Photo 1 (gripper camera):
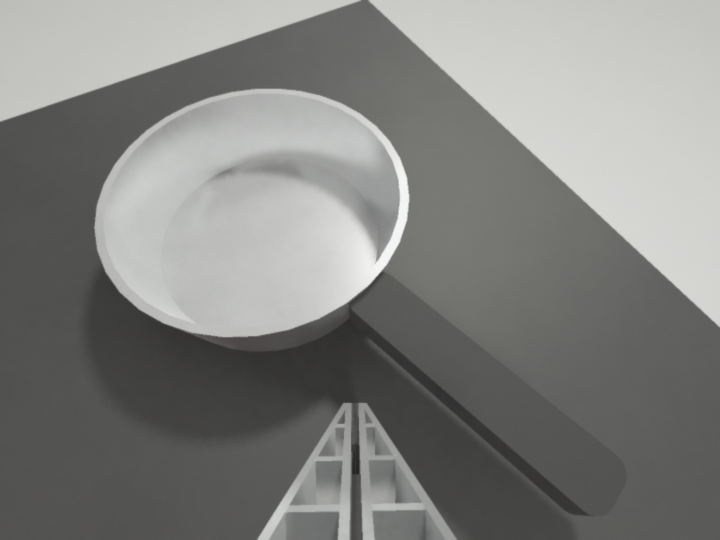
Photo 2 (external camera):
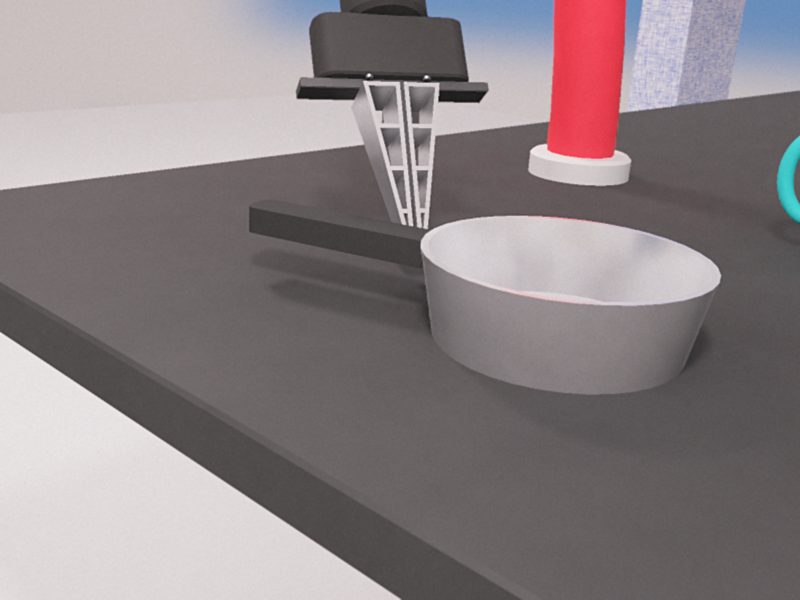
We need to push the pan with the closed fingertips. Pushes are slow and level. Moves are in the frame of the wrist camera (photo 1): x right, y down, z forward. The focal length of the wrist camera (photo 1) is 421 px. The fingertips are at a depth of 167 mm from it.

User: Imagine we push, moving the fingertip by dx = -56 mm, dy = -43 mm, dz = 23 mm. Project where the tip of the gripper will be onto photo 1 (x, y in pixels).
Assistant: (232, 302)

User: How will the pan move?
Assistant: It slides, and turns clockwise by about 20° (seen from above).
